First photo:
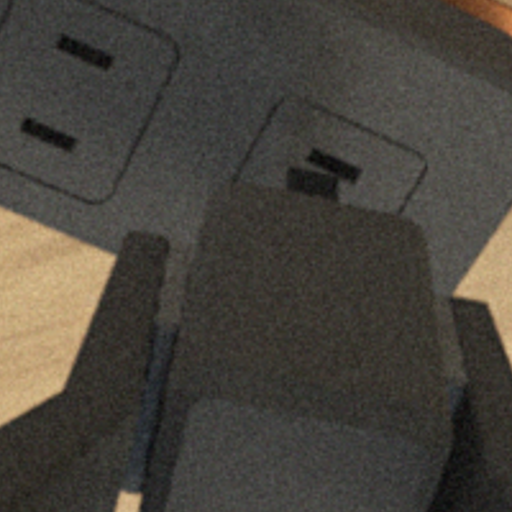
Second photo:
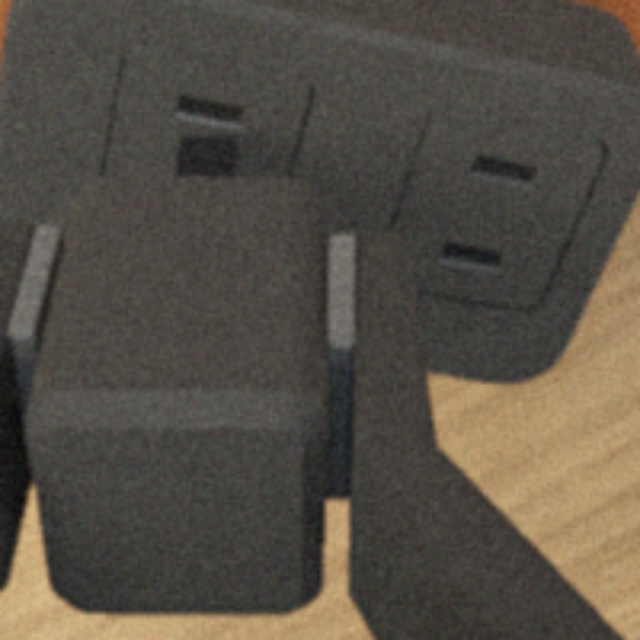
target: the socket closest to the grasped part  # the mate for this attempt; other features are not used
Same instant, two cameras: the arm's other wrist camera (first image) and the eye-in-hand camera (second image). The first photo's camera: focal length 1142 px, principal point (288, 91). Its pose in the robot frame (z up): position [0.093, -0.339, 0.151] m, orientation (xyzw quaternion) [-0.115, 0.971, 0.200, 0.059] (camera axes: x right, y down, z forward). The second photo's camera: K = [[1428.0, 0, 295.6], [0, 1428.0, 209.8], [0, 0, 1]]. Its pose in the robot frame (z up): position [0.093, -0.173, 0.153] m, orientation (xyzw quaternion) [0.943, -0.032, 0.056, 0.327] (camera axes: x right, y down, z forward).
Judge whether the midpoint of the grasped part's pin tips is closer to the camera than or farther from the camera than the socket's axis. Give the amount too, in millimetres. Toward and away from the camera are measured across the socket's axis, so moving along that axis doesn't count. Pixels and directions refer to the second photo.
0.6 mm farther
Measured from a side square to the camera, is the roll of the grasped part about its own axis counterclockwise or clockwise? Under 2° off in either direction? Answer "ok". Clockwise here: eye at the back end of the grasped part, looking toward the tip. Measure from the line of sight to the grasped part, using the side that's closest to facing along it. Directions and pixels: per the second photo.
counterclockwise
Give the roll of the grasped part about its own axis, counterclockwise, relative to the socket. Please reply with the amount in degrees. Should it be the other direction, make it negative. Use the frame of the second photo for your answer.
13
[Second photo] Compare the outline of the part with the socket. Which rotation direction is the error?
Counterclockwise
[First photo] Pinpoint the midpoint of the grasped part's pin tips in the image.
(300, 217)
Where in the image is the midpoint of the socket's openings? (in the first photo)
(311, 205)
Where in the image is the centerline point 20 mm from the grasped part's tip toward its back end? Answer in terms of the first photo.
(295, 315)
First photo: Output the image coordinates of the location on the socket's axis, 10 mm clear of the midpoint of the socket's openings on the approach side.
(309, 249)
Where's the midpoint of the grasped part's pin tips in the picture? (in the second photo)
(211, 187)
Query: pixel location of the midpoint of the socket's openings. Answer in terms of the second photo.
(199, 158)
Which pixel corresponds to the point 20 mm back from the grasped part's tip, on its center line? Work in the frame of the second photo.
(200, 303)
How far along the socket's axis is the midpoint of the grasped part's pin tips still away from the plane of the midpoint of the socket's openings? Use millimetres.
4.6 mm
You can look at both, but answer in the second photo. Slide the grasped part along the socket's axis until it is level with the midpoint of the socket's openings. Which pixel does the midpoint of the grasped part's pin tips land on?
(213, 163)
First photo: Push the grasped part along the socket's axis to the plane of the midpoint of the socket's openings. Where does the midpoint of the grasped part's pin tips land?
(301, 198)
